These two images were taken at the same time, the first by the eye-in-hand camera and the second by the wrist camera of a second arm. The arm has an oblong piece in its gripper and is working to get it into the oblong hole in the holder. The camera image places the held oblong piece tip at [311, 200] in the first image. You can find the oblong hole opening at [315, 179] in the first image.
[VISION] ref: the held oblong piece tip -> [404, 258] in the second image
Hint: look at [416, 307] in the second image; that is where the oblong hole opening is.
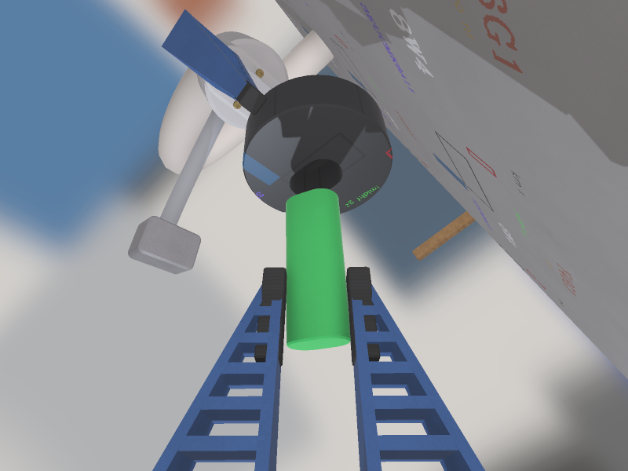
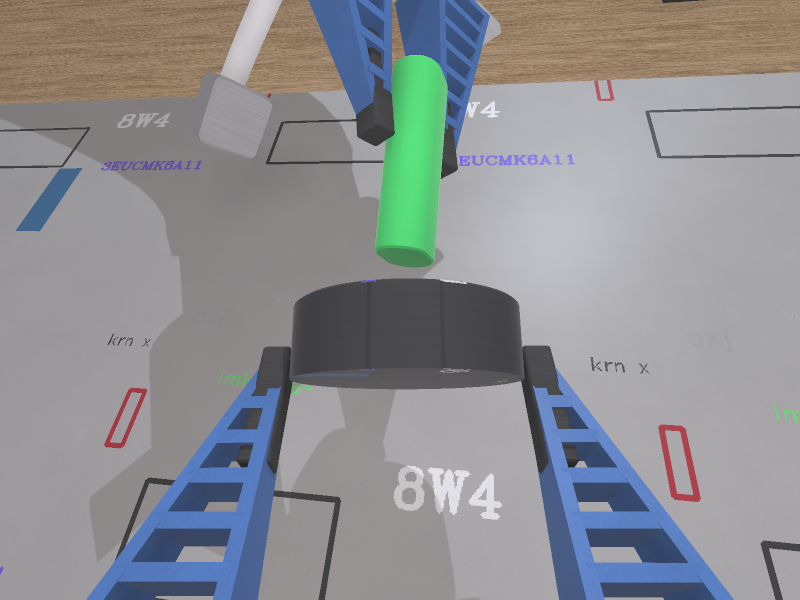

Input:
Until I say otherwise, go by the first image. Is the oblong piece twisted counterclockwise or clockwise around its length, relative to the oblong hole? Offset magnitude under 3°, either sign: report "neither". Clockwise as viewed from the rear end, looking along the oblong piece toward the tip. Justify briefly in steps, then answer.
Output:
Across its tip, its midline runs from [289, 207] to [335, 193]
Matched to the oblong hole, that would run from [294, 211] to [330, 189]
So it's rolled about 18° clockwise
Final answer: Clockwise

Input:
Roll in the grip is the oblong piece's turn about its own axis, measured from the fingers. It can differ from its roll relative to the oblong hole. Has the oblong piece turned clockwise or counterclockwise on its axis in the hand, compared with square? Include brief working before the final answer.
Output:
Across its tip, its midline runs from [289, 207] to [335, 193]
Square in the fingers, that would run from [286, 201] to [337, 199]
So it's rolled about 25° counterclockwise
Final answer: Counterclockwise

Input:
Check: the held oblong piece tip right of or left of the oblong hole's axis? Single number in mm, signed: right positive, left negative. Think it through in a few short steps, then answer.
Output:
Tip at [311, 200], oblong hole at [315, 179]
Gap along the axis ≈ 15.5 mm
Pushed straight in, it lands at [310, 175]
Its miss has a component of 5.2 px left
Scale that way ≈ 2.17 px/mm
Offset = 5.2 / 2.17 = 2.4 mm
Final answer: -2.4

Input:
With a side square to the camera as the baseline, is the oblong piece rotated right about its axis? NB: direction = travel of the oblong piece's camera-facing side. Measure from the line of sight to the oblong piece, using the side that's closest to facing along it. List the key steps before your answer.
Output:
Across its tip, its midline runs from [289, 207] to [335, 193]
Square to the camera, that would run from [286, 202] to [337, 199]
So it's rolled about 24° left
Final answer: No

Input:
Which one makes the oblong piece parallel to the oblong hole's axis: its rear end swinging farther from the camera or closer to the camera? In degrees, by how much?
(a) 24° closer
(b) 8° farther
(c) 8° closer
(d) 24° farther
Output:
c

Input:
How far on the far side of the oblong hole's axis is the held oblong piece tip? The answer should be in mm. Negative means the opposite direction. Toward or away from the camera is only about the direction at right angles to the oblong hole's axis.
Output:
-2.4

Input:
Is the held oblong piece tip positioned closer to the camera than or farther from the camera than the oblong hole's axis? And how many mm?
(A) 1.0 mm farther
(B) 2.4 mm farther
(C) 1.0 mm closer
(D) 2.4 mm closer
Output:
D
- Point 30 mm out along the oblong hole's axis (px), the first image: [319, 230]
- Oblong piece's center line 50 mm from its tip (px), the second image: [418, 108]
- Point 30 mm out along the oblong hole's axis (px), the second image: [415, 215]
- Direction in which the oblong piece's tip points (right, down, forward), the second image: [-0.09, 0.98, -0.16]
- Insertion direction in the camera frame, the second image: [0.00, 0.97, -0.26]
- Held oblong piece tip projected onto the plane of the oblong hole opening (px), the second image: [405, 307]

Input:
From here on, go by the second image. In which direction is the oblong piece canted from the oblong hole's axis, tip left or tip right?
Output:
Left
